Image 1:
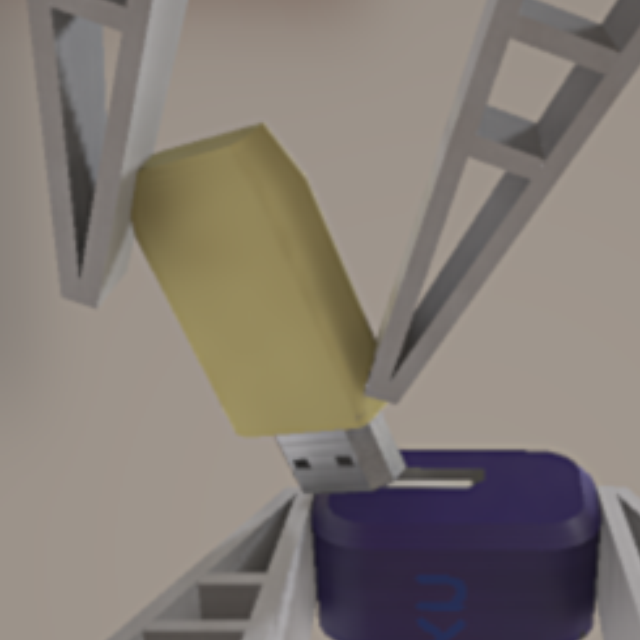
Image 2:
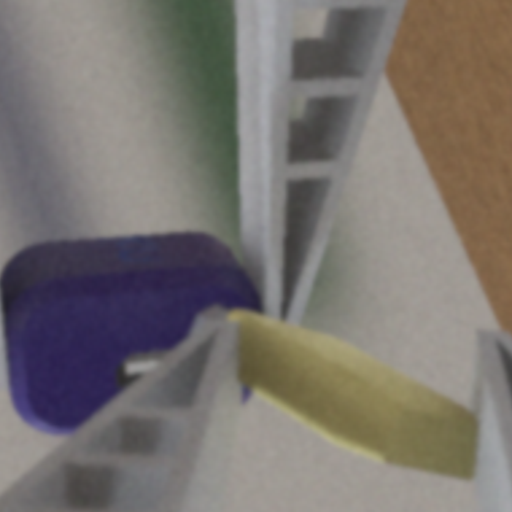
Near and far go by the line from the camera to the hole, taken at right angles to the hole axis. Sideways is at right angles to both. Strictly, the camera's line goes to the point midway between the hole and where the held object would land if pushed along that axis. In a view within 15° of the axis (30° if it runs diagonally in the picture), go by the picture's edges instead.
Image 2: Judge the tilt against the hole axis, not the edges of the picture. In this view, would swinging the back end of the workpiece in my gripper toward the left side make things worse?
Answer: No

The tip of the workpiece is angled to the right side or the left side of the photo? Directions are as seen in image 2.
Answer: It is angled to the left side.

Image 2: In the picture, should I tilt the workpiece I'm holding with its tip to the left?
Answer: No

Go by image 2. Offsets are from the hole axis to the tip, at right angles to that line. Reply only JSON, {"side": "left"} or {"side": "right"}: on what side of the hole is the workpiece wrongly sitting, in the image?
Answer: {"side": "right"}

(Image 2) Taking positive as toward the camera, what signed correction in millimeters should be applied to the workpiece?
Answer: -2 mm

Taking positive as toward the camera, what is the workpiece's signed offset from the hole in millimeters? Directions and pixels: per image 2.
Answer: +2 mm

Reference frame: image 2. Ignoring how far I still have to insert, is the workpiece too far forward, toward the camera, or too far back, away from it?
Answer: It's too far forward.

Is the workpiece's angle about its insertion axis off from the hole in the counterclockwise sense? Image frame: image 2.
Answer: No.

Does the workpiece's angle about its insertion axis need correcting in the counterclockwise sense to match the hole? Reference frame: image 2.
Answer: Yes.

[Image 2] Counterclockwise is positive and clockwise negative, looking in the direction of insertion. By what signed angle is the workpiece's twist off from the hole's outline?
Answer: -26.6°
